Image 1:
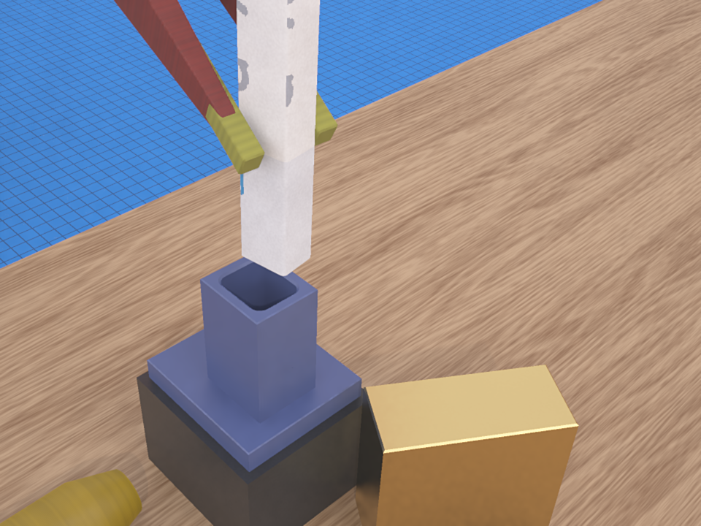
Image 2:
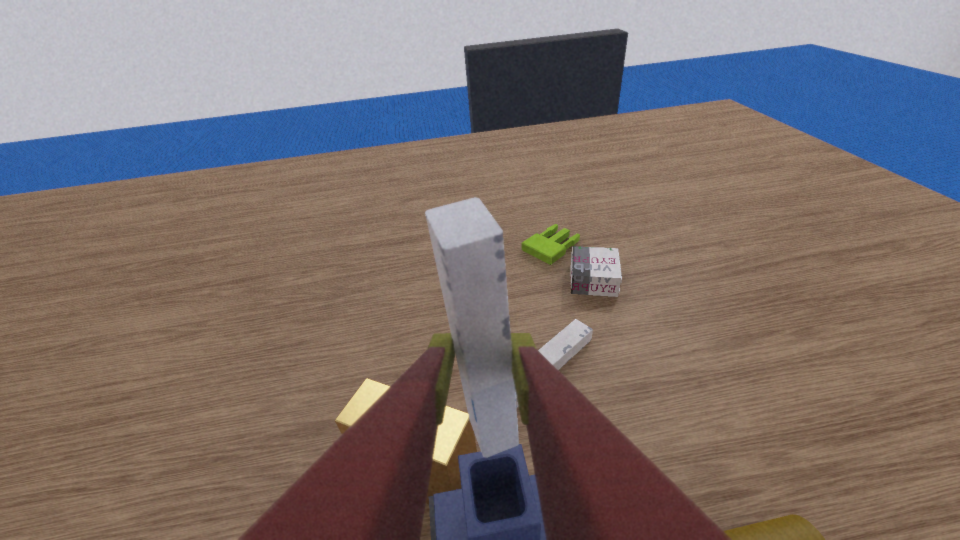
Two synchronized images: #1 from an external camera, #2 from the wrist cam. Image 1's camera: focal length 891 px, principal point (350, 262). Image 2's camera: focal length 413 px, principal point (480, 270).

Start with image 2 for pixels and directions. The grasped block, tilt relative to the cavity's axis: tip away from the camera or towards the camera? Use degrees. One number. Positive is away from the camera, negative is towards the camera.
0.8

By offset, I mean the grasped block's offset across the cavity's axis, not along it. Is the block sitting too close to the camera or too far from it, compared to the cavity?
Too far

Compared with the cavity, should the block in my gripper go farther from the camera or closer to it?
It should go closer to the camera.

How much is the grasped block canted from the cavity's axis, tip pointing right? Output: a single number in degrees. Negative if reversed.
1.6

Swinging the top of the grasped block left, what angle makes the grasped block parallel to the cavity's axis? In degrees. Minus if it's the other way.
-1.6

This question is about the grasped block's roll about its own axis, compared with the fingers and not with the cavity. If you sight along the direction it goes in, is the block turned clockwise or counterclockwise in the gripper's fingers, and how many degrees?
Counterclockwise, 19.2 degrees

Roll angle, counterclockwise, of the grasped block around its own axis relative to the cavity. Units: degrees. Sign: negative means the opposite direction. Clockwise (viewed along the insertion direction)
10.4

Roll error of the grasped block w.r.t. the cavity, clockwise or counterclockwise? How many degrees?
10.4 degrees counterclockwise
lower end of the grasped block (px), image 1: (276, 255)
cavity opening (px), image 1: (258, 283)
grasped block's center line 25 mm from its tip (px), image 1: (276, 184)
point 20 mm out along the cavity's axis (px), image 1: (257, 233)
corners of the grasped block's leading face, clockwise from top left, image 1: (239, 254), (268, 235), (312, 256), (284, 277)
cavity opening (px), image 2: (496, 486)
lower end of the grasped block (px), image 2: (493, 429)
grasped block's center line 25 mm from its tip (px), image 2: (487, 388)
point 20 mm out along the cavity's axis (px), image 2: (493, 459)
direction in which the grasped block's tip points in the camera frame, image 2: [0.10, 0.77, 0.63]
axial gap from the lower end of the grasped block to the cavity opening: 18.8 mm
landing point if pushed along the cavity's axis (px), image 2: (495, 456)
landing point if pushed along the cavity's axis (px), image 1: (276, 303)

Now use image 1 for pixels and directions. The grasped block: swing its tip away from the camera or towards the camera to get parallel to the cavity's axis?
away

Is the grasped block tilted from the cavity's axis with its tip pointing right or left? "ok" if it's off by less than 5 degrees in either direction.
ok
